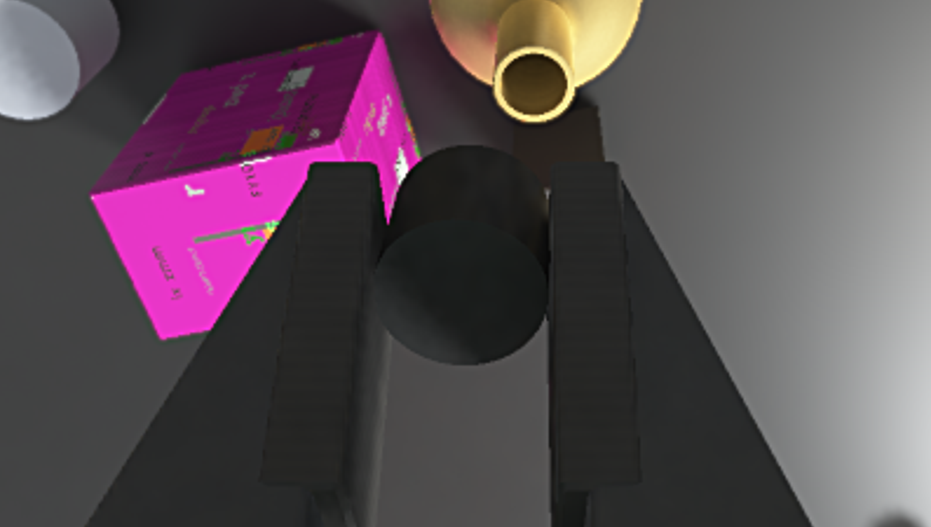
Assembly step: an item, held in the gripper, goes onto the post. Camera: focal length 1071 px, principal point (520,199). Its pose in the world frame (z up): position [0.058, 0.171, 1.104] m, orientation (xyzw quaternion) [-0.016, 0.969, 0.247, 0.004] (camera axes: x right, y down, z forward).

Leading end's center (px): (472,213)
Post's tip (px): (533,84)
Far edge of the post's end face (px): (530,122)
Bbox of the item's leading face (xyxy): [395, 143, 549, 277]
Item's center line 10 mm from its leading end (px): (464,266)
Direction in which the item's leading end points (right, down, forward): [0.03, -0.49, 0.87]
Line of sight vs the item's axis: 30.4°
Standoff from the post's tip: 30.2 mm
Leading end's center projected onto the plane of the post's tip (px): (485,97)
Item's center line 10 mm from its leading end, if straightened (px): (466,264)

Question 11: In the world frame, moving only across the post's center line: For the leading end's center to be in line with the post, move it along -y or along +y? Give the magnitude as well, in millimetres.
-y, 1.9 mm

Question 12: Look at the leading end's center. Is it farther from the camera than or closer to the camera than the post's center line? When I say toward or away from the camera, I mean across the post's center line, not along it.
Farther

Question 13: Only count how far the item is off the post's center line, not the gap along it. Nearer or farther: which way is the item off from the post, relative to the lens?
Farther

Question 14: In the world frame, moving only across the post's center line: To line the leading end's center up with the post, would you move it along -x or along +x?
-x

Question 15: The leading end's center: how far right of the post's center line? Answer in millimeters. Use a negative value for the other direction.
-6.0

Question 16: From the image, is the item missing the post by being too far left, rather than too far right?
Yes

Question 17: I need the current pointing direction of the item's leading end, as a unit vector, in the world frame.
[-0.02, -0.01, -1.00]

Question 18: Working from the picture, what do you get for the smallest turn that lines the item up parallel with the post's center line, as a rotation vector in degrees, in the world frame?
[1, -1, 0]

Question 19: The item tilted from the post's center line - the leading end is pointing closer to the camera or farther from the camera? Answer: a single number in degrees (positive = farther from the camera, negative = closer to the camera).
-0.8

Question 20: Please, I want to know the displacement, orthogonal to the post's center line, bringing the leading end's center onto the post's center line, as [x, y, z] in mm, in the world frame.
[-6.1, -1.9, 0.0]
